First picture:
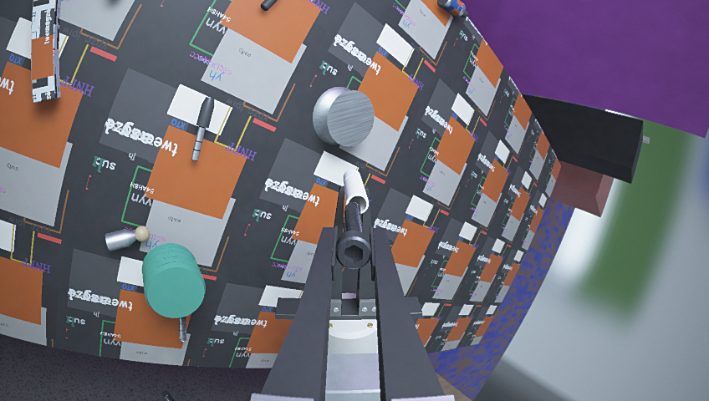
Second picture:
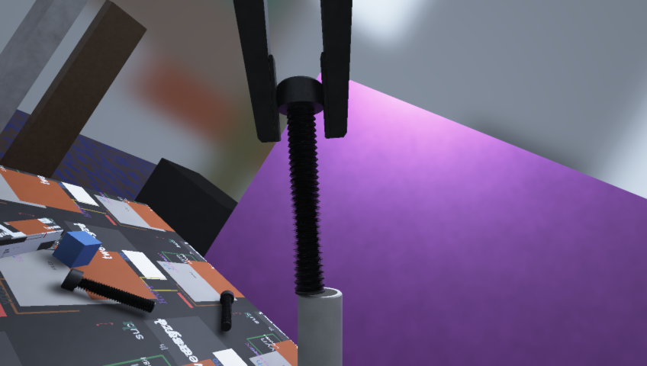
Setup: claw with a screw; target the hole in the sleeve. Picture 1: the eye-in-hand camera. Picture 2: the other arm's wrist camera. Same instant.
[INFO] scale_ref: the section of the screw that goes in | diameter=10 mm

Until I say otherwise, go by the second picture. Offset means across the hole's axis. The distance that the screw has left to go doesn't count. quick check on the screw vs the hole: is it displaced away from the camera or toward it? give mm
toward the camera, 3 mm
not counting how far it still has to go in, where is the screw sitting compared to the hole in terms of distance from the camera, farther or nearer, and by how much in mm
nearer, 3 mm
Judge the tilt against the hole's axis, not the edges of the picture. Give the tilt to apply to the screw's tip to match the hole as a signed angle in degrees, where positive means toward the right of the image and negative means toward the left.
-3°
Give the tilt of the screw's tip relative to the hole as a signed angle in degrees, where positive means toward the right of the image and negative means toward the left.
+3°
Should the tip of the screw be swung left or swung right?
It should be swung left.
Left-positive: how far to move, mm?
-3 mm
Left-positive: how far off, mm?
3 mm
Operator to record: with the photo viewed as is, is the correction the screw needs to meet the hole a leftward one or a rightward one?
Rightward
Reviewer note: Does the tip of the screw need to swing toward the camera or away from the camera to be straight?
The tip needs to swing 5° away from the camera.
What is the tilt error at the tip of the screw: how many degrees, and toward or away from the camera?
5° toward the camera
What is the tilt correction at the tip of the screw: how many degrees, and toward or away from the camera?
5° away from the camera
